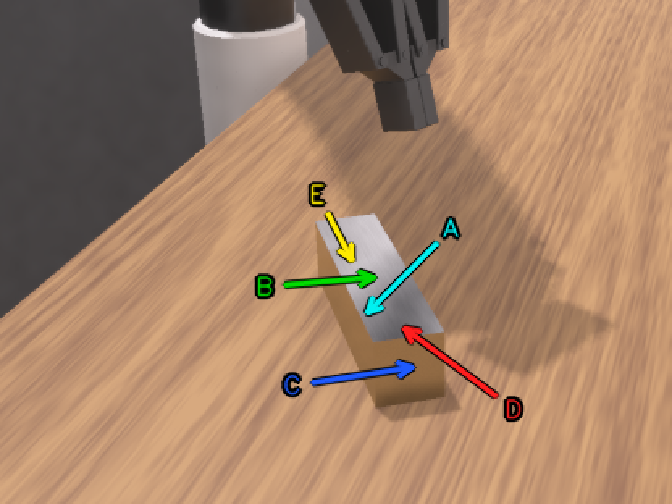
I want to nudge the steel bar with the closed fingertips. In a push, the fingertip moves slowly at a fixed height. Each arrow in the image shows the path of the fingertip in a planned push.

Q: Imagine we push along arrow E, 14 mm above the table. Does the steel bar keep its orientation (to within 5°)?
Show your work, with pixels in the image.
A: The push goes from [328, 214] to [351, 259].
In the image, it goes mostly down.
The center of mass is at [375, 302].
The push's line passes through the center of mass.
Pushing down, through the center of mass, slides it with almost no turn.
Answer: Yes
